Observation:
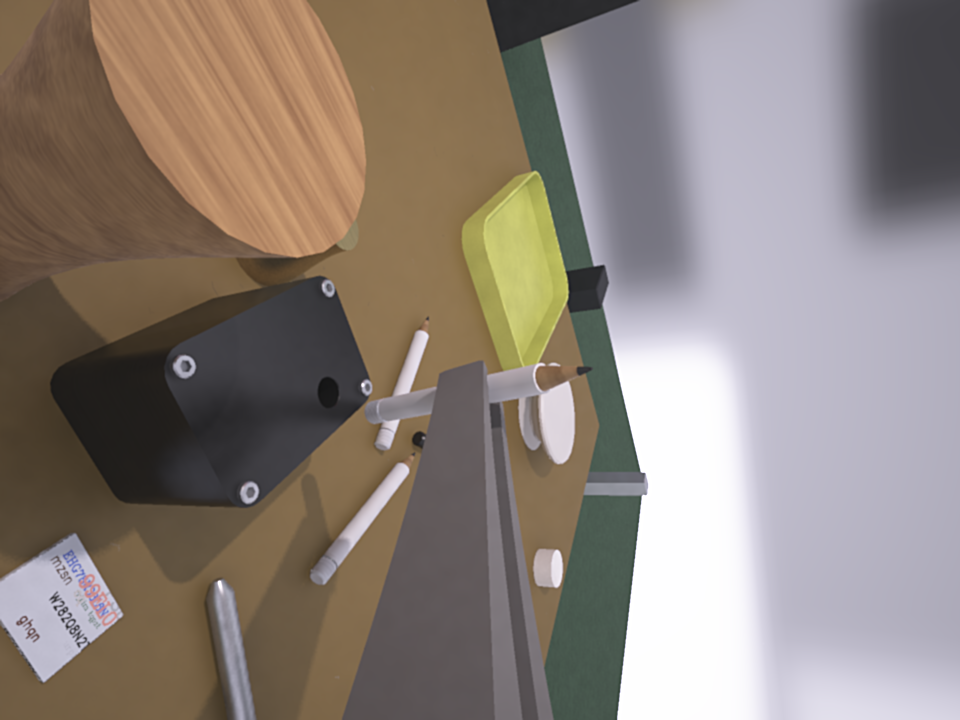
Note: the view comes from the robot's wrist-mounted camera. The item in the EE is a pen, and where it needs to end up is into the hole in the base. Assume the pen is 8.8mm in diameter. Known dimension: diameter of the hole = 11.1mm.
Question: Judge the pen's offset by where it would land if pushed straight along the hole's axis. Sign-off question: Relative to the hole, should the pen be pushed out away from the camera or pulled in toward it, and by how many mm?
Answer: In toward the camera, 20 mm
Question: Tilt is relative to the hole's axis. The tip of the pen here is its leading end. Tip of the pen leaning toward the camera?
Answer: No
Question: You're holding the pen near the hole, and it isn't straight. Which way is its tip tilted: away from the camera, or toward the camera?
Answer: away
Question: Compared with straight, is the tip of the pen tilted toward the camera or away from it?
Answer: The tip is tilted 16.5° away from the camera.
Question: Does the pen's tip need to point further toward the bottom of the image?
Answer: No
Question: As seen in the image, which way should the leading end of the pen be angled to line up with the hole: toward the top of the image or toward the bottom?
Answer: top
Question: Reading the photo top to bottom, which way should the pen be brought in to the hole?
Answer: Toward the top
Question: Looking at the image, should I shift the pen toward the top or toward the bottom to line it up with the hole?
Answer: Shift it toward the top of the image.
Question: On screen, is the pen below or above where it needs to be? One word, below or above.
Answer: below
